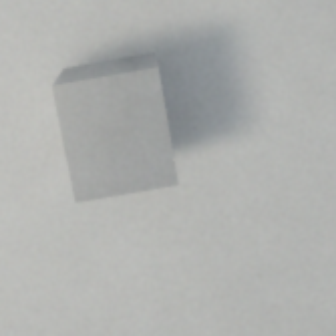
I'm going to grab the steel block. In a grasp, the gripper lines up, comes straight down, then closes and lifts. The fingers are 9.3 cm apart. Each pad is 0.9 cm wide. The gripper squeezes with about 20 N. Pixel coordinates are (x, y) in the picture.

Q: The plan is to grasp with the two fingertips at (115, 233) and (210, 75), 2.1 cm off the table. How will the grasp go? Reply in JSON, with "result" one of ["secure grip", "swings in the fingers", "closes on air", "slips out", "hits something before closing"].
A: {"result": "slips out"}
